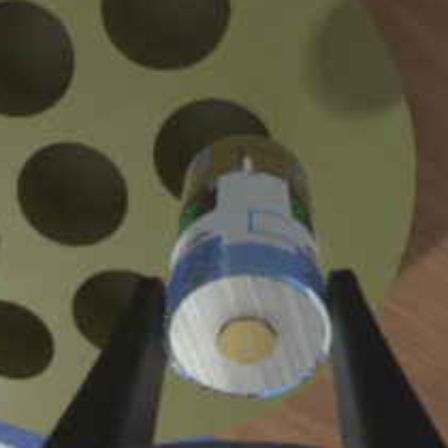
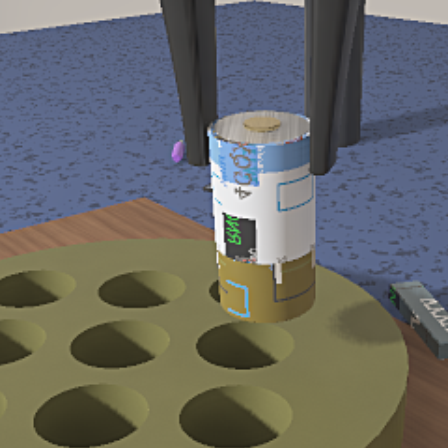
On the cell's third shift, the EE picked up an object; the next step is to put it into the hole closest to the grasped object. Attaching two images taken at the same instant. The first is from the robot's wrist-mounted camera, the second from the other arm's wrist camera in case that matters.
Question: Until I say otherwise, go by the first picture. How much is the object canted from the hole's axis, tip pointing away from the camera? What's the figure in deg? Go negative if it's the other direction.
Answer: -3.7
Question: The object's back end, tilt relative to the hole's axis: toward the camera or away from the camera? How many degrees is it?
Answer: 3.7 deg away
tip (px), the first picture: (246, 190)
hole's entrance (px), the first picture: (213, 156)
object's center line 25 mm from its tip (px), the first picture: (246, 239)
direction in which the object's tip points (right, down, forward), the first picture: [0.04, -0.60, 0.80]
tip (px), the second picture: (267, 299)
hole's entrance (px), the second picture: (245, 344)
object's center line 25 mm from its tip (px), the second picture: (265, 233)
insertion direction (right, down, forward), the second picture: [0.00, 0.86, 0.50]
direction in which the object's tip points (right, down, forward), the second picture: [0.01, 0.83, 0.56]
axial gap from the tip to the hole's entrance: 20.4 mm
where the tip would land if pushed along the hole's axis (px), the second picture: (268, 350)
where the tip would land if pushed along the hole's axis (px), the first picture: (246, 162)
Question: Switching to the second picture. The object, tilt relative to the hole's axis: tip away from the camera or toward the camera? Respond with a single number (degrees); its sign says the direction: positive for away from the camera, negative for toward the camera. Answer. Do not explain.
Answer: 3.7
